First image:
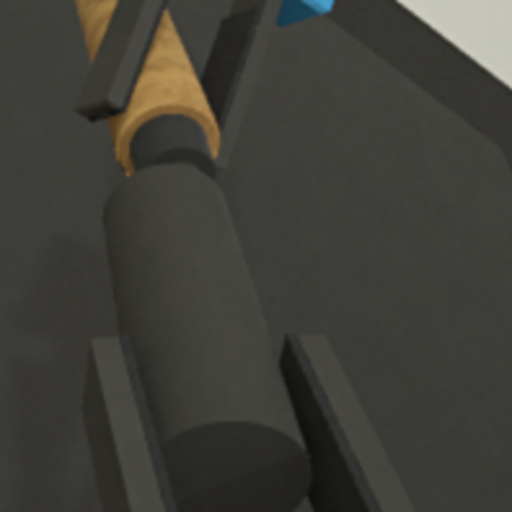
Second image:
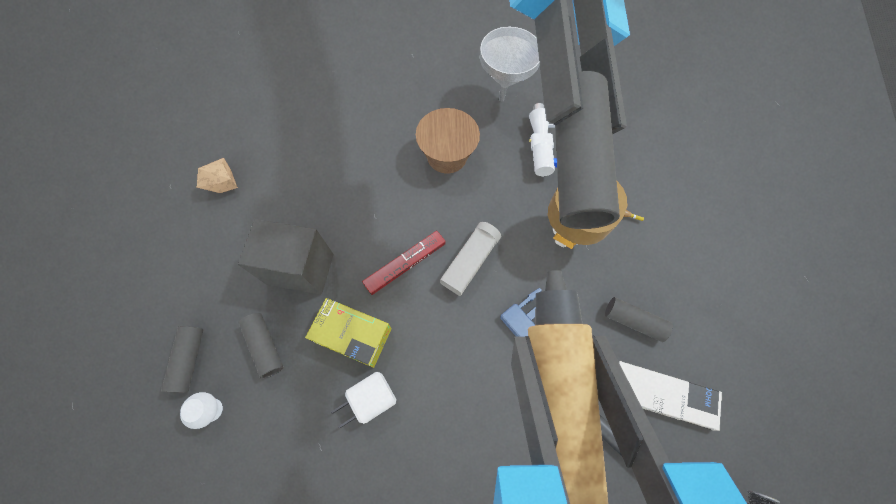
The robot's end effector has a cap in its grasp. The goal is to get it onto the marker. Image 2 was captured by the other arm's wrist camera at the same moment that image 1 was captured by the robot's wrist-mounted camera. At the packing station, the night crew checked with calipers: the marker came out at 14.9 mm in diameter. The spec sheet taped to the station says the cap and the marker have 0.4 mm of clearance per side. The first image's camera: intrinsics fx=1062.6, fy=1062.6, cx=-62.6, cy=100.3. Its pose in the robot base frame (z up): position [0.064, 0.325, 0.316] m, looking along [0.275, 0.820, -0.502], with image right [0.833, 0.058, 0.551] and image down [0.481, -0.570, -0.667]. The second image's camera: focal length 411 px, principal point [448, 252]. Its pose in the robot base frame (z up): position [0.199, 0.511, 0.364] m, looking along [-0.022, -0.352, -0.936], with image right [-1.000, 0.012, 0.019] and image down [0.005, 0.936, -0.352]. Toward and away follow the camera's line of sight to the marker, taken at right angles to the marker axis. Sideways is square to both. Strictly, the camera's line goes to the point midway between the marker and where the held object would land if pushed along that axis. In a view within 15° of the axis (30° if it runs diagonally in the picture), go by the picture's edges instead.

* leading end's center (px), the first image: [164, 214]
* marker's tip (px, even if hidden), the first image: [187, 201]
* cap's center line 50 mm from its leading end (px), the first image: [223, 468]
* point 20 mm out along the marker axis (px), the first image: [212, 275]
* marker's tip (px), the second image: [554, 271]
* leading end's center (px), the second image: [589, 220]
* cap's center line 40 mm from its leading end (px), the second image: [581, 116]
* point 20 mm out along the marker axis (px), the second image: [550, 215]
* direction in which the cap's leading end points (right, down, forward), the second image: [-0.03, 0.96, -0.28]
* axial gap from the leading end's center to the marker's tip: 17.0 mm
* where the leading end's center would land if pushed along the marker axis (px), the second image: [594, 269]
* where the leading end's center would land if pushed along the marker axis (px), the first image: [145, 155]

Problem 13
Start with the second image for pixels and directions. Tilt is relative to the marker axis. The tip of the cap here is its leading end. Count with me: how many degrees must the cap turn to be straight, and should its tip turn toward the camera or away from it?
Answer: 2 degrees, away from the camera.

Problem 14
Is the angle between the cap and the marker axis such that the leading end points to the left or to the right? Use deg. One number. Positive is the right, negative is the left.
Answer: -2

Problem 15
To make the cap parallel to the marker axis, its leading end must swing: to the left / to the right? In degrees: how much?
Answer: right, 2°

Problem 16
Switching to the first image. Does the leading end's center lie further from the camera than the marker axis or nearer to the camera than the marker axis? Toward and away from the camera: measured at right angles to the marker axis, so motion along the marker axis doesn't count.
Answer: nearer
